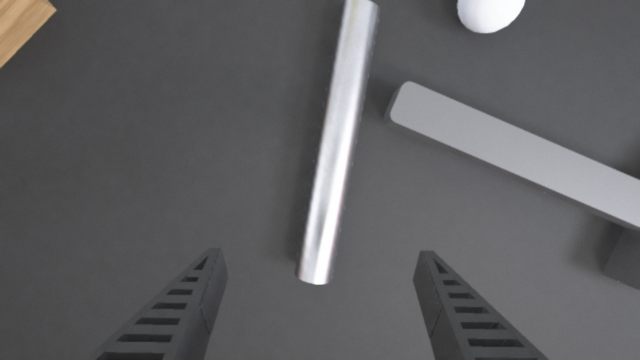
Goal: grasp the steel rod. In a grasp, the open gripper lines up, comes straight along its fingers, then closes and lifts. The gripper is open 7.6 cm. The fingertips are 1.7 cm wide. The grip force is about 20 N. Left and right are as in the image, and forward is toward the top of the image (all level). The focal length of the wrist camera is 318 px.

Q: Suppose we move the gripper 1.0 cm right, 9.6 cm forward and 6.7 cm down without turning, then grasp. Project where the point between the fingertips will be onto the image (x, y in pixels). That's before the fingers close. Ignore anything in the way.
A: (338, 66)

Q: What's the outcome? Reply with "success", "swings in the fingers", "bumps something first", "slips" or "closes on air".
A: closes on air

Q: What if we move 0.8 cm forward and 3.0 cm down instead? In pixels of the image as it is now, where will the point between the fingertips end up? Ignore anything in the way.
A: (320, 228)

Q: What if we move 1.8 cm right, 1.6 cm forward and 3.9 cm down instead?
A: (356, 209)

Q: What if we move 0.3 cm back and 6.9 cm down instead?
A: (321, 232)

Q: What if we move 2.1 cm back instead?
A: (320, 314)

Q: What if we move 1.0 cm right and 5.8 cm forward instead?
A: (347, 117)

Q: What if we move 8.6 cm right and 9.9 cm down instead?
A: (443, 217)

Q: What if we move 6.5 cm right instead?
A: (483, 264)
